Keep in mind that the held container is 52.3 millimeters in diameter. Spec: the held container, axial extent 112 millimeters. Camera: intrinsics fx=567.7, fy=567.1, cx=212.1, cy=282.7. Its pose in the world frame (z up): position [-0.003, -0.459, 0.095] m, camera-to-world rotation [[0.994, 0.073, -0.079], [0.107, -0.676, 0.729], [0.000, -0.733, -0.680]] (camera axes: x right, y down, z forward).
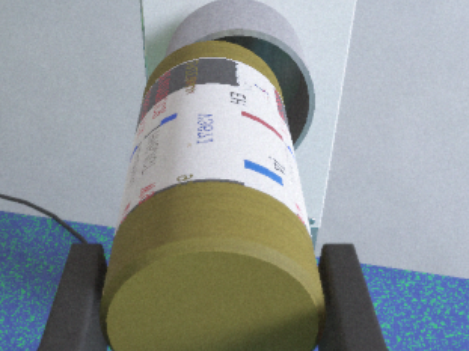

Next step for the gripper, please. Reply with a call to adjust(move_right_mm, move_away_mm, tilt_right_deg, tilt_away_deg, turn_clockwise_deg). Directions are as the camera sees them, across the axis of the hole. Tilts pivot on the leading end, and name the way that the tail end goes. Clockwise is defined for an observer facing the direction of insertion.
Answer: adjust(8.9, 0.3, 0, 0, 0)

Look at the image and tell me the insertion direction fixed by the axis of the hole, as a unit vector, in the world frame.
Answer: [-0.11, 0.99, 0.00]

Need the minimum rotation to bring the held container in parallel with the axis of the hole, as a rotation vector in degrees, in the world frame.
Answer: [0, 0, 0]

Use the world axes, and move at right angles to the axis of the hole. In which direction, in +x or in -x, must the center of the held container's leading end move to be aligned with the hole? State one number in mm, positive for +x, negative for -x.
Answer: 9

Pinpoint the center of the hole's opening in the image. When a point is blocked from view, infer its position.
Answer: (236, 109)

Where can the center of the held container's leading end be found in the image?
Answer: (212, 110)

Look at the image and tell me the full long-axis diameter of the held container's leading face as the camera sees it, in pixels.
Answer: 129 px

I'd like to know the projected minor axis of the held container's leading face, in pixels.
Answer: 121 px

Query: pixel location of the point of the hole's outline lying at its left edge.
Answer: (164, 112)

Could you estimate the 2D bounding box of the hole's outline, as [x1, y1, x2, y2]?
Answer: [164, 36, 309, 171]

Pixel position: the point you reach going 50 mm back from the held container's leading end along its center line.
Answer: (212, 184)

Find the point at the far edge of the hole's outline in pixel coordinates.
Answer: (237, 172)

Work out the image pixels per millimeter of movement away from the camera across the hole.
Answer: 2.5

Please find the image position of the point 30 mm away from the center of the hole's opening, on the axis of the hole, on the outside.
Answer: (239, 150)

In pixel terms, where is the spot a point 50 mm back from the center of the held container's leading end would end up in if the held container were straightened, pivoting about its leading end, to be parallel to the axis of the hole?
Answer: (212, 184)

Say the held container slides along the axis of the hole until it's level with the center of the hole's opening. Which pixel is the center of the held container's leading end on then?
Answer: (212, 110)

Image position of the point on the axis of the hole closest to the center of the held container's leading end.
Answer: (236, 109)
